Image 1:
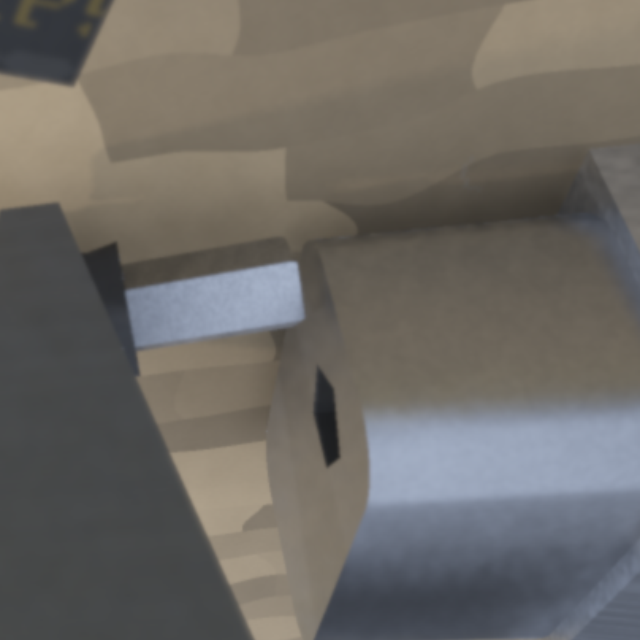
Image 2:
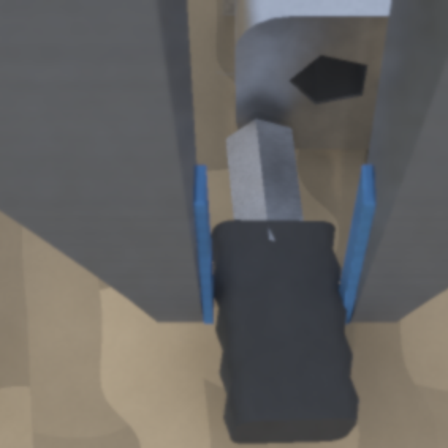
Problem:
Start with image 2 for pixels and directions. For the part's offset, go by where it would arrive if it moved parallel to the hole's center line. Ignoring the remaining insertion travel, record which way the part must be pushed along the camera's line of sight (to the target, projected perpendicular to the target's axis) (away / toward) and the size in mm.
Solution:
Toward, 10.0 mm

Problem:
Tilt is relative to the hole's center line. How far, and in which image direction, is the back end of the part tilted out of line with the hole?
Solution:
5.4° to the right

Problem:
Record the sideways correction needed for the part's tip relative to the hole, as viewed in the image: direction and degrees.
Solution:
Right, 5.4°

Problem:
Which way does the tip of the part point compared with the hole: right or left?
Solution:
Left

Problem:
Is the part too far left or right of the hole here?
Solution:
left

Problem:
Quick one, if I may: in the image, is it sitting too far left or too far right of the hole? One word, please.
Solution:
left

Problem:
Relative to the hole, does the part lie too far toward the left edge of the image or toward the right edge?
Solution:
It lies too far toward the left edge.

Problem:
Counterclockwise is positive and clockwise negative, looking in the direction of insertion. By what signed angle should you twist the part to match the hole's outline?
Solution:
+10.3°

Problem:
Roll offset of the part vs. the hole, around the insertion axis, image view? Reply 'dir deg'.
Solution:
cw 10.3

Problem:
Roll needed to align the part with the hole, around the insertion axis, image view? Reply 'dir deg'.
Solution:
ccw 10.3
